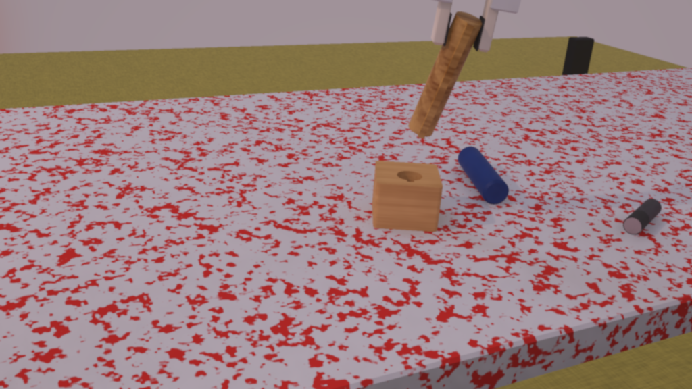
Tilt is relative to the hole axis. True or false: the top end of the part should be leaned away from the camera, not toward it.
True
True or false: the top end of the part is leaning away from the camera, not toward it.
False
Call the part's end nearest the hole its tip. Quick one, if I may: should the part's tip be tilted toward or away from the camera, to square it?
Toward
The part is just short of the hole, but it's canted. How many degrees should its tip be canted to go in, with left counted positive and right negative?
-16°
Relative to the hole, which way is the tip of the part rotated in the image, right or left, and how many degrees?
Left, 16 degrees
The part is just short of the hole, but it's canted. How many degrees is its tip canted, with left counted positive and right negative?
+16°
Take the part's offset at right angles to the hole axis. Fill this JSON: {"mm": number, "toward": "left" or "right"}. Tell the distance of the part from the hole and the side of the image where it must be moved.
{"mm": 4.2, "toward": "left"}
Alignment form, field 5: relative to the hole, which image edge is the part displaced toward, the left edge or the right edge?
Right edge
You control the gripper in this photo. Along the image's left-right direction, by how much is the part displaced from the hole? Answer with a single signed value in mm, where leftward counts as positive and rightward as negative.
-4.2 mm
